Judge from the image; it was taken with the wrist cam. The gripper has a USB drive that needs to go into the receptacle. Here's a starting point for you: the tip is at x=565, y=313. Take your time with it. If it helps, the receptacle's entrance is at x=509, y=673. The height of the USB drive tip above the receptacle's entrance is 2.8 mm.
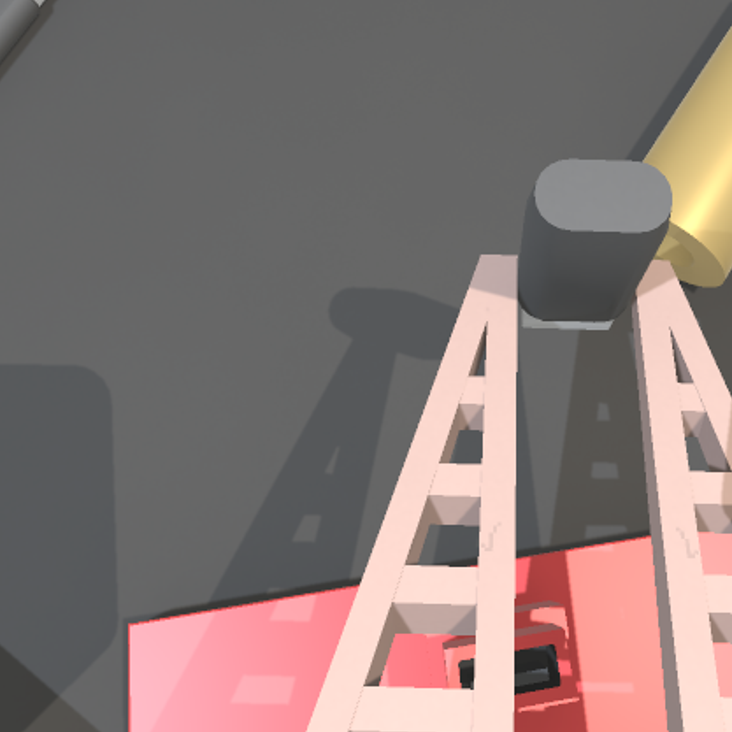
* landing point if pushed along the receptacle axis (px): x=562, y=317
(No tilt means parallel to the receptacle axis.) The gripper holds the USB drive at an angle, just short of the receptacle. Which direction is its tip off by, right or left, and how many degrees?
Right, 3 degrees
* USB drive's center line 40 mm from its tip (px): x=594, y=223
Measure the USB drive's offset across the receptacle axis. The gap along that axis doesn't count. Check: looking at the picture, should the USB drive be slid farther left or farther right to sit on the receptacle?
Farther left
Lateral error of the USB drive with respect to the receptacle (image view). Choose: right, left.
Right
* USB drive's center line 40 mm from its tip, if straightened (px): x=616, y=225
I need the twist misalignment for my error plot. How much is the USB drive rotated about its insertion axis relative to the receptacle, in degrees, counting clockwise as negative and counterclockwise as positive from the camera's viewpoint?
-10°
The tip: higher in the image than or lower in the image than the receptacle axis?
higher
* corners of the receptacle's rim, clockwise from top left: x=457, y=661, x=554, y=643, x=561, y=686, x=463, y=704
